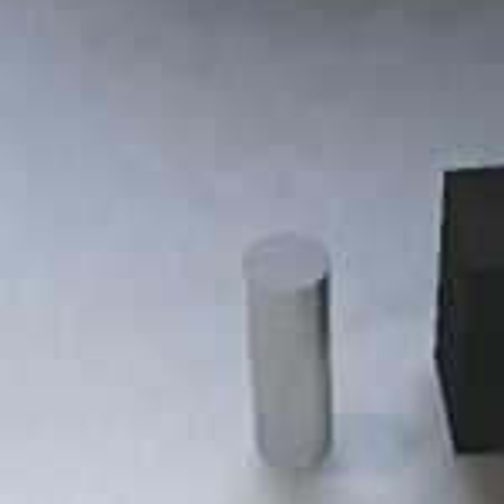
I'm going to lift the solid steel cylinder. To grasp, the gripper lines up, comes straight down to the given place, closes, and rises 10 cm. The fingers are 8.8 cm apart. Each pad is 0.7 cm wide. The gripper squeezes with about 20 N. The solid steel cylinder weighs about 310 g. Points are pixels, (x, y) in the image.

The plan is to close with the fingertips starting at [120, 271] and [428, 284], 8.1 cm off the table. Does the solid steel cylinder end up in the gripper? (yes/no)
no
